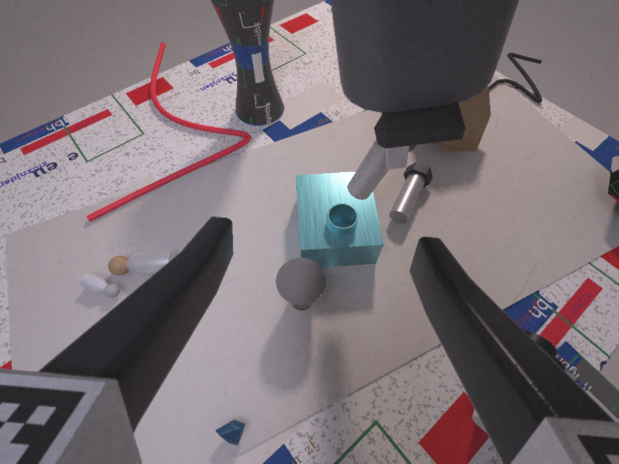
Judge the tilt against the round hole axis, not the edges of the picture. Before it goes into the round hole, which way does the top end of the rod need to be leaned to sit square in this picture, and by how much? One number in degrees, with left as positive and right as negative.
16°

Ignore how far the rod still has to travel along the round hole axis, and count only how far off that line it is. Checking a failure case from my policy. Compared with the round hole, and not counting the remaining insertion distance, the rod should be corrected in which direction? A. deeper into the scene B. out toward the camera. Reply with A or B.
B

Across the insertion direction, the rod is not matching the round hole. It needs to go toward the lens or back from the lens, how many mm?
Toward the lens, 3 mm.

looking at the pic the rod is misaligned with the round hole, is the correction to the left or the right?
to the left

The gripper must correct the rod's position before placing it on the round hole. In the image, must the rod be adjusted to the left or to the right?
To the left

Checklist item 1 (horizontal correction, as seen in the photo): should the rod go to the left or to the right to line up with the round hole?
Left

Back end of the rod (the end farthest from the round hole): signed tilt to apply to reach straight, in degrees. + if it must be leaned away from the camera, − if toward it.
-5°

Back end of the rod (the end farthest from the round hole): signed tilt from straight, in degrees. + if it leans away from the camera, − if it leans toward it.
5°
